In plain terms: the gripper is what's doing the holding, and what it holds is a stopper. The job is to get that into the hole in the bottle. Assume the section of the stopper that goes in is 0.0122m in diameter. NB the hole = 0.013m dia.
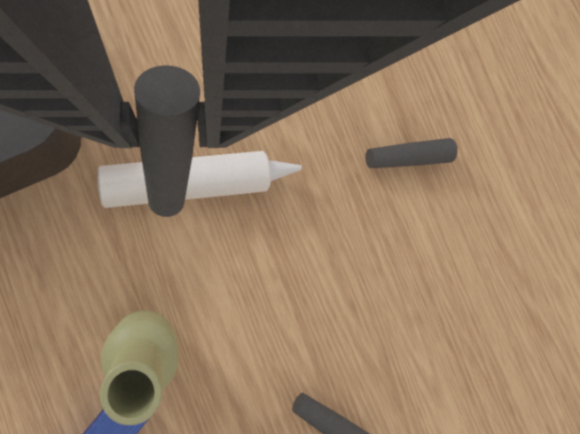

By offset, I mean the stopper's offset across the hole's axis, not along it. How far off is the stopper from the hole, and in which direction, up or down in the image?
53 mm up

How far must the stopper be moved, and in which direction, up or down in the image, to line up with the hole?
53 mm down

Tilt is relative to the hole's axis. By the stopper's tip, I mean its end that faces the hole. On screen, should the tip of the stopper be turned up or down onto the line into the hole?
up

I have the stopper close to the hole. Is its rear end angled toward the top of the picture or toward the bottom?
Top

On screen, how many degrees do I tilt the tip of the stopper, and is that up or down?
21°, up

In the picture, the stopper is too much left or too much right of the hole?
Too much right

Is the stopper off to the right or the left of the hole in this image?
The right

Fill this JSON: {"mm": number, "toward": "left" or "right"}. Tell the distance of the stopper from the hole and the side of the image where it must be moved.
{"mm": 9, "toward": "left"}
